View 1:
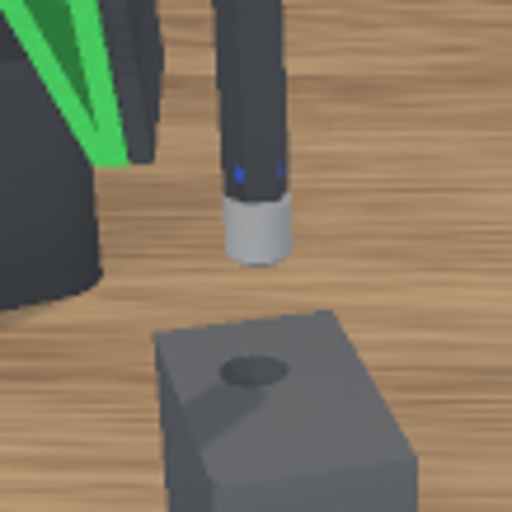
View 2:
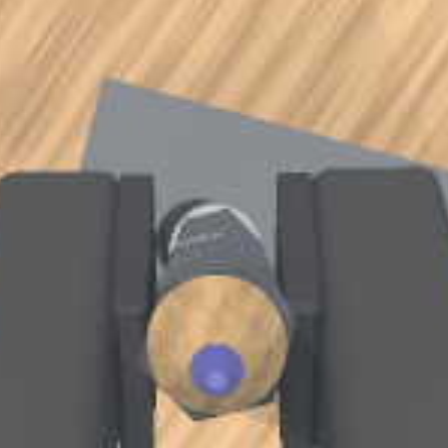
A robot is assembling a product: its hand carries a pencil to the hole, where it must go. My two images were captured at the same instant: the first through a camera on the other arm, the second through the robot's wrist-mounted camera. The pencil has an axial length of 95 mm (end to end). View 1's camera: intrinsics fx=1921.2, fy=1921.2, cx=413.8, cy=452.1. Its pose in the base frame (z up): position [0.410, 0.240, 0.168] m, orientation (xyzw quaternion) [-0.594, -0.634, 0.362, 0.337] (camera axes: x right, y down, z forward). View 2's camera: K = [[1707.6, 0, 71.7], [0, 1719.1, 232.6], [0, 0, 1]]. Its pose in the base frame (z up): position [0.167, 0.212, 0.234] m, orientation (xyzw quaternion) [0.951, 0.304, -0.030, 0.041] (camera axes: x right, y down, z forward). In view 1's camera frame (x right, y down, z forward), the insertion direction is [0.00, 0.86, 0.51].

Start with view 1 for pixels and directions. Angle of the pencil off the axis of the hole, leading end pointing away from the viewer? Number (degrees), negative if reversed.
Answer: 0.0
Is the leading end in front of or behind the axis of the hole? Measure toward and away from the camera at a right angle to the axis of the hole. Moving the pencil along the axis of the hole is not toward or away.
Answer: in front
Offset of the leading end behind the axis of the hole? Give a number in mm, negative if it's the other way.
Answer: -1.3
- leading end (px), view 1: [259, 256]
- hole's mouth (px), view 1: [253, 369]
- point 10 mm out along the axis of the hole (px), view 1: [250, 305]
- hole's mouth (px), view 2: [198, 243]
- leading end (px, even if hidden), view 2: [215, 246]
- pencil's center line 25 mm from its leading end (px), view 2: [215, 265]
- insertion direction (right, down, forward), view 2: [0.08, -0.06, 0.99]
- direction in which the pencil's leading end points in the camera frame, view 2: [0.08, -0.06, 0.99]
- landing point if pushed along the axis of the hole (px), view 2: [215, 235]
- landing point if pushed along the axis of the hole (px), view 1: [265, 373]
